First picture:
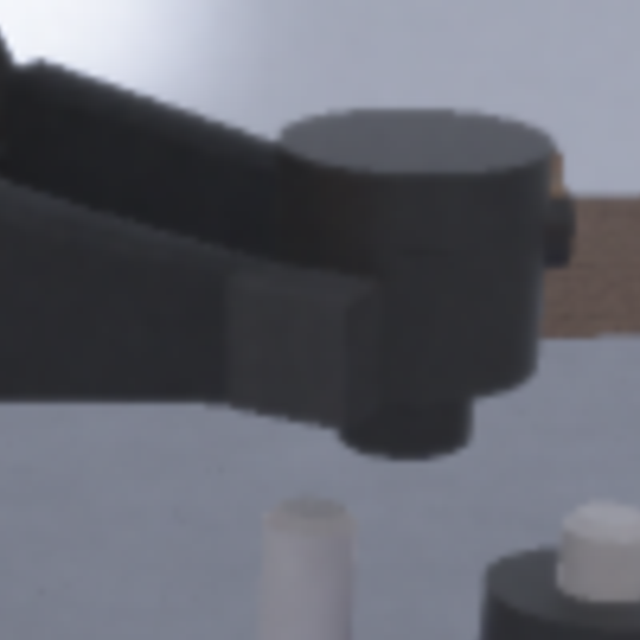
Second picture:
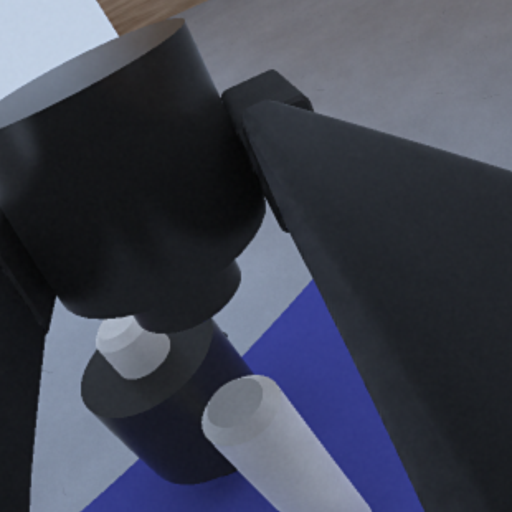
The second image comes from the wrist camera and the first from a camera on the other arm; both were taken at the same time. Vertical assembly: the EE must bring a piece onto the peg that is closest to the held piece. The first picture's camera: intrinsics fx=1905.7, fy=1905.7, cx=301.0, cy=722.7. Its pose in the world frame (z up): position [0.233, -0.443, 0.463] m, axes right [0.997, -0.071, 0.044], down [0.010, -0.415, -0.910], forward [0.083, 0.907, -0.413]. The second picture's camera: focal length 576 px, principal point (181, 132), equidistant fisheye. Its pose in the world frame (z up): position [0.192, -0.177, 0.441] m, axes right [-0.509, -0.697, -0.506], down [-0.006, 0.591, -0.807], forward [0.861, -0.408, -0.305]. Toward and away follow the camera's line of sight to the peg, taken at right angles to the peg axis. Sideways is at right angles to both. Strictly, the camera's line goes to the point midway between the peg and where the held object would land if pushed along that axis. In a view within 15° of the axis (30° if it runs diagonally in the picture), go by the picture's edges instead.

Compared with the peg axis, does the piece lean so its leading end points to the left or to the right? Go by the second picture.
Left
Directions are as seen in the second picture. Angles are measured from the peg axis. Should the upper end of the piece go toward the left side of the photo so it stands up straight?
Yes
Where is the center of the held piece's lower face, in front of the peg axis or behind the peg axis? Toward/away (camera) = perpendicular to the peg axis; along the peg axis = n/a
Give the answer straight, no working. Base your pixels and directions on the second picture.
Behind
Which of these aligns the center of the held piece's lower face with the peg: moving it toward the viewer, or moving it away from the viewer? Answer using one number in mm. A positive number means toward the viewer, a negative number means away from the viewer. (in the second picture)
12.6
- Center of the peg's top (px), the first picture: (311, 507)
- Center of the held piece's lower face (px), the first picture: (403, 435)
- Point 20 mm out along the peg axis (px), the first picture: (318, 365)
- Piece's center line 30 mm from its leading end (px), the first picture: (412, 209)
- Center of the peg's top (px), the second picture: (234, 402)
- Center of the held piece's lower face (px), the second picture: (188, 294)
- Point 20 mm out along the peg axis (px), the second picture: (164, 315)
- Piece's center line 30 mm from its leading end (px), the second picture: (98, 129)
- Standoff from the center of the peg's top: 12.7 mm
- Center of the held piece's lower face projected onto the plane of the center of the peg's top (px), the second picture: (226, 345)
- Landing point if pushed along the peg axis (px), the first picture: (397, 526)
